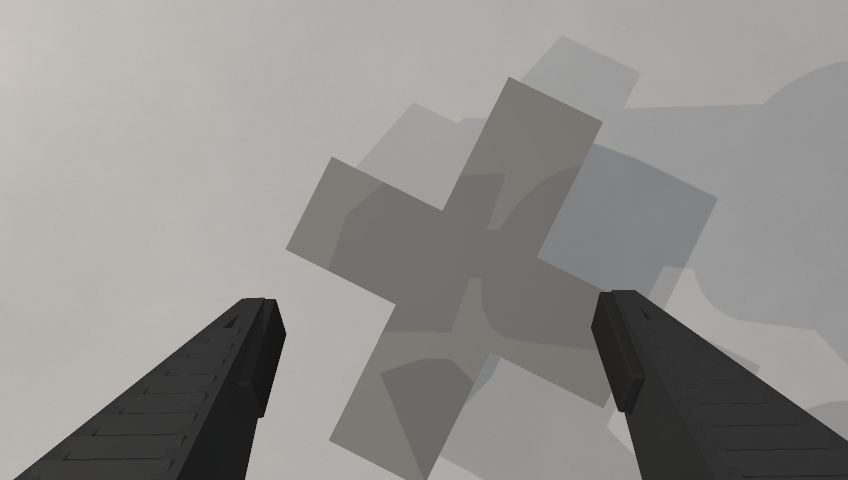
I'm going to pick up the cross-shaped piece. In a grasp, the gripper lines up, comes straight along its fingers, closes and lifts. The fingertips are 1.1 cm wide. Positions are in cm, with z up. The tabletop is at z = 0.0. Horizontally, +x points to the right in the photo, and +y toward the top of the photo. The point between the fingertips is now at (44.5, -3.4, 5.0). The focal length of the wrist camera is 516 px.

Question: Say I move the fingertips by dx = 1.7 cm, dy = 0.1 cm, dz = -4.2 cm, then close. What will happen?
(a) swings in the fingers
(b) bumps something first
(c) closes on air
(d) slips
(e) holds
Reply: b

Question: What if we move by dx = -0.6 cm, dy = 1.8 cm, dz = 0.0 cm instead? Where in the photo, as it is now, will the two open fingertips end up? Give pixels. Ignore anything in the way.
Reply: (256, 230) and (566, 222)

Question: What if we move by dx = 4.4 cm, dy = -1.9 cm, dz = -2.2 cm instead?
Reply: (479, 381) and (744, 376)

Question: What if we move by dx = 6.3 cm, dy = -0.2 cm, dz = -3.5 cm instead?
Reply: (545, 307) and (787, 302)

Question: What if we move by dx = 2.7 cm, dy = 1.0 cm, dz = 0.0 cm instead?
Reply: (409, 267) and (725, 260)

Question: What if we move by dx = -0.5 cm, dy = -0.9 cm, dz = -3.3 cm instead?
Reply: (298, 333) and (538, 328)

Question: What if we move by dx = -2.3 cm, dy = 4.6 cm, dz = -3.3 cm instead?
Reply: (236, 135) and (473, 128)
